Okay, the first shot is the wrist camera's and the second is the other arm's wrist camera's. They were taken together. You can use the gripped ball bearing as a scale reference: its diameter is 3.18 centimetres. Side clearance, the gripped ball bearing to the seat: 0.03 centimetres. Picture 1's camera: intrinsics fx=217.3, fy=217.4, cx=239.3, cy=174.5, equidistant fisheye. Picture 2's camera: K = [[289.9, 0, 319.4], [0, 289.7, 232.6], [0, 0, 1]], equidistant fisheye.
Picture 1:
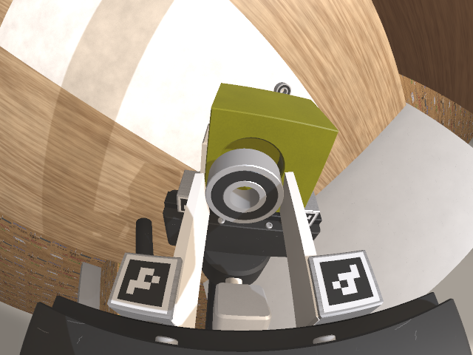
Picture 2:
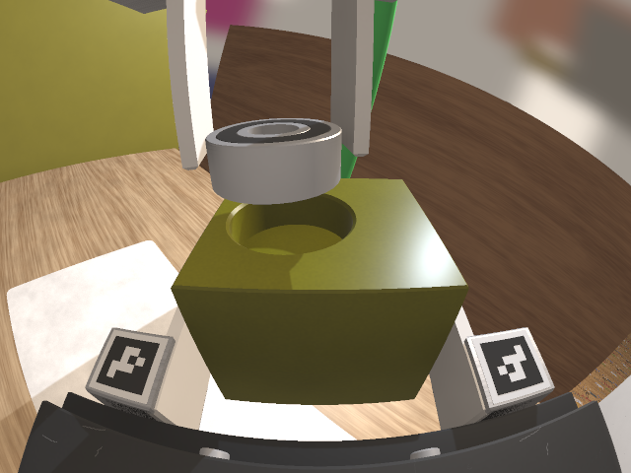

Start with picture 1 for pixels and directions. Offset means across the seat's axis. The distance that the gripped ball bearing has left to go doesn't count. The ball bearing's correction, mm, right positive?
2.9 mm
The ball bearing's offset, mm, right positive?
-2.9 mm
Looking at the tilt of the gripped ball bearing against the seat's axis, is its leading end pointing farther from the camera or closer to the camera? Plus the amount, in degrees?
0 degrees
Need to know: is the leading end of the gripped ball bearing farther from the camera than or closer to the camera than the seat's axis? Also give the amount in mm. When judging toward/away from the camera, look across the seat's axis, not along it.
1.7 mm closer
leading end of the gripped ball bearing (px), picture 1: (244, 179)
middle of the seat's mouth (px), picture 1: (250, 168)
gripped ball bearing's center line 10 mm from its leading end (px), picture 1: (244, 194)
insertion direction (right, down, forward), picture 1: [0.01, -0.60, 0.80]
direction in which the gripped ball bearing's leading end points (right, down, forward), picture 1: [0.01, -0.60, 0.80]
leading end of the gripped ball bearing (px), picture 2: (276, 176)
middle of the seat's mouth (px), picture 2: (290, 216)
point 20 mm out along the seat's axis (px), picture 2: (286, 140)
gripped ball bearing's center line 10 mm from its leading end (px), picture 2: (273, 136)
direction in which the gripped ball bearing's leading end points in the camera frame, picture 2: [0.00, 0.85, 0.53]
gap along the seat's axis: 10.8 mm
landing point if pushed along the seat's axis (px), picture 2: (278, 214)
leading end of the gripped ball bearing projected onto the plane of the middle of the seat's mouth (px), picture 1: (244, 166)
